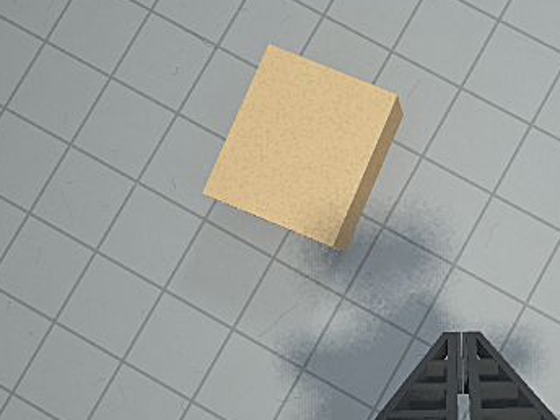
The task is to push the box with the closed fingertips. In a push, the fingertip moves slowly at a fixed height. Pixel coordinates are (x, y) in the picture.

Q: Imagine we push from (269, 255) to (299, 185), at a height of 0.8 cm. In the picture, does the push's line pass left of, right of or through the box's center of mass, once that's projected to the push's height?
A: Through it

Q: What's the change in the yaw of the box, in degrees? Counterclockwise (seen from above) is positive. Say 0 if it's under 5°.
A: 0
